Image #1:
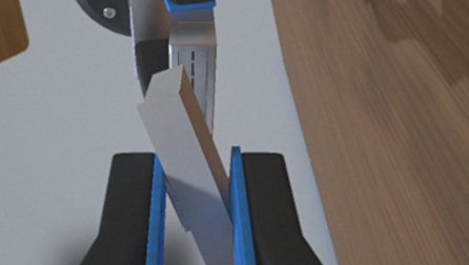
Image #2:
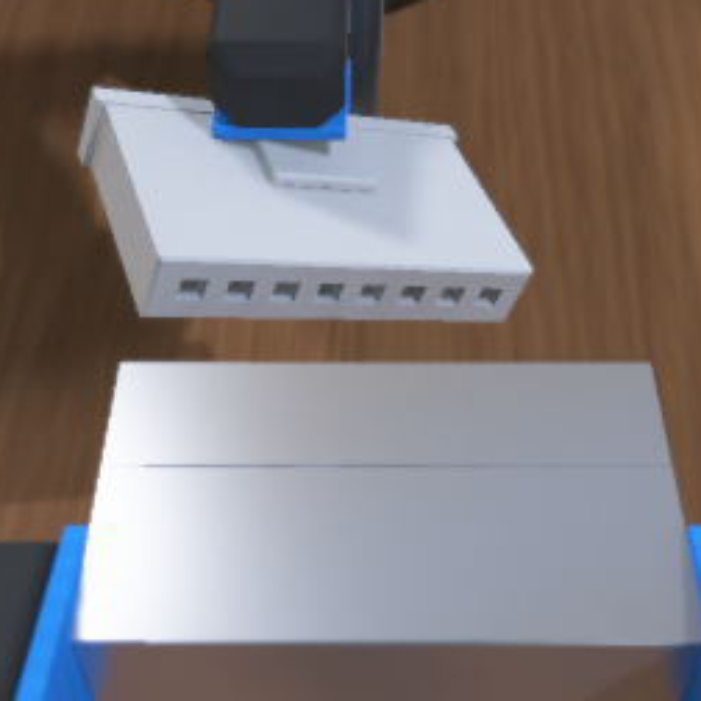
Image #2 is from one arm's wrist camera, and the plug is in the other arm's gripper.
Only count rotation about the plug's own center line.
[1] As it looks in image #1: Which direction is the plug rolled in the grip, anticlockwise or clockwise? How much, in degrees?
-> 20.8° anticlockwise
